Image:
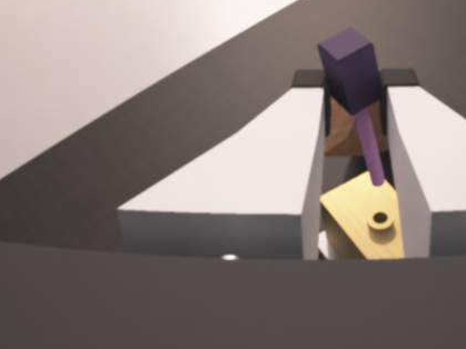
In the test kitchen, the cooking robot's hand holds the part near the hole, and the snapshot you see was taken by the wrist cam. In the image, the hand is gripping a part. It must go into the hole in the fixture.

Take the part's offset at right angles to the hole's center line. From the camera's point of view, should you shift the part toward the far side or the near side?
The far side
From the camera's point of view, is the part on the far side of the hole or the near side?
The near side
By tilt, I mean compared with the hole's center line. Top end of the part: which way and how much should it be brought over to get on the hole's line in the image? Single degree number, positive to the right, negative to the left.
6°
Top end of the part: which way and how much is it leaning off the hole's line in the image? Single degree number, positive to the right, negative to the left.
-6°
